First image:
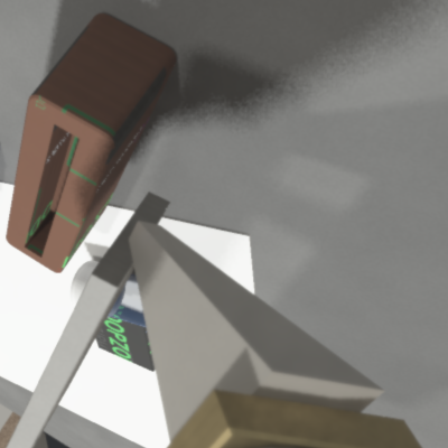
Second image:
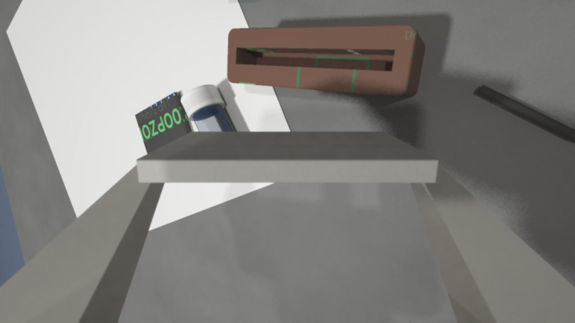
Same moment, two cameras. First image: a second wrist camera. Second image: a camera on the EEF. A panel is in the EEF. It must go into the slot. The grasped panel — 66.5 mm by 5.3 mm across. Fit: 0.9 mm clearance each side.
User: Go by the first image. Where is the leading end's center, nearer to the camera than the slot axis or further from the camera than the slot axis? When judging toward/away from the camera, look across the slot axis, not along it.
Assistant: nearer

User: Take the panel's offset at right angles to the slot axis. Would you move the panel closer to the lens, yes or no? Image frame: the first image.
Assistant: No

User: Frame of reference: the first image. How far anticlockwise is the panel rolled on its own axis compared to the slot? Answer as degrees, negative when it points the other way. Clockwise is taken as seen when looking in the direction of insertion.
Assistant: 4.4

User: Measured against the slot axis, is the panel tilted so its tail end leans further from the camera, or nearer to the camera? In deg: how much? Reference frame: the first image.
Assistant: 29.7° nearer

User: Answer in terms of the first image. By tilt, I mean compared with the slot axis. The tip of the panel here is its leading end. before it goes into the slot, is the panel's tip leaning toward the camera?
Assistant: no
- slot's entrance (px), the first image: (46, 203)
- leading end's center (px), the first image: (103, 302)
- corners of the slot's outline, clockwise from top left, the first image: (54, 124), (79, 138), (41, 257), (24, 247)
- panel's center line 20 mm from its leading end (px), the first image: (77, 344)
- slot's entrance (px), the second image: (304, 57)
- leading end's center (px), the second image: (287, 138)
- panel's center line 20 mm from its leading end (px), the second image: (287, 151)
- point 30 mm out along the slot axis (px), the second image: (260, 45)
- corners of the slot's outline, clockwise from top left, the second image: (236, 47), (395, 49), (391, 71), (235, 64)
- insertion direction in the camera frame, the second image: [0.49, -0.18, 0.85]
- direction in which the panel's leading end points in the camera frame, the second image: [0.00, -0.26, 0.97]
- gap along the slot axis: 19.9 mm
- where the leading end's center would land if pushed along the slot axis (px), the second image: (311, 133)
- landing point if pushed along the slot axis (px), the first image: (140, 246)
